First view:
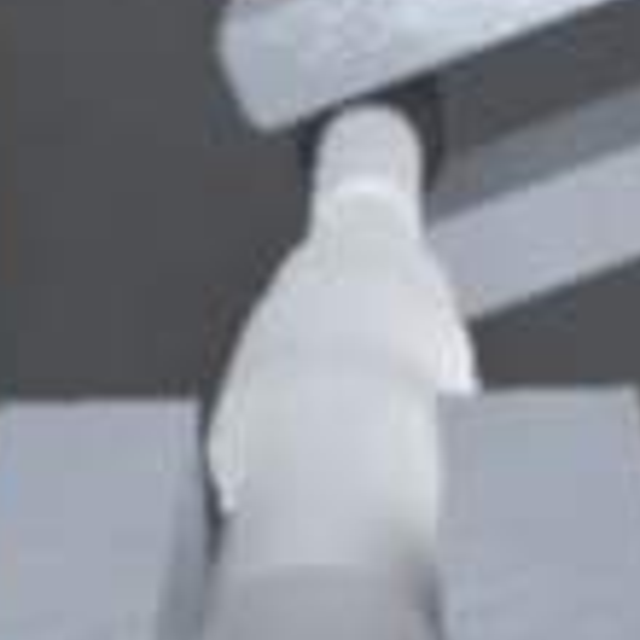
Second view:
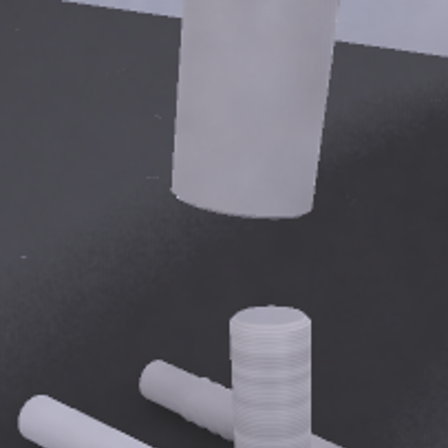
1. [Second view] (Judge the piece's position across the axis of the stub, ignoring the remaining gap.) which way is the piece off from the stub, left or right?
left

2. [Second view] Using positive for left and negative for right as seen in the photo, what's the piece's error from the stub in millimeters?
+2.5 mm

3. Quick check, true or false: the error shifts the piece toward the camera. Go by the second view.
False

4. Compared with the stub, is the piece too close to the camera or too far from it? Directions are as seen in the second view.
Too far

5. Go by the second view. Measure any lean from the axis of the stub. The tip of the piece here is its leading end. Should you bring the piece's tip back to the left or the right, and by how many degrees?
The right, 7.9°

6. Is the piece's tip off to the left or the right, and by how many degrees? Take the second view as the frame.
The left, 7.9°

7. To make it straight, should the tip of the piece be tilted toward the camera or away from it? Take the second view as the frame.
The tip should be tilted 3.4° toward the camera.

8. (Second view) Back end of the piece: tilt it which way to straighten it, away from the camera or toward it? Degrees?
Away from the camera, 3.4°
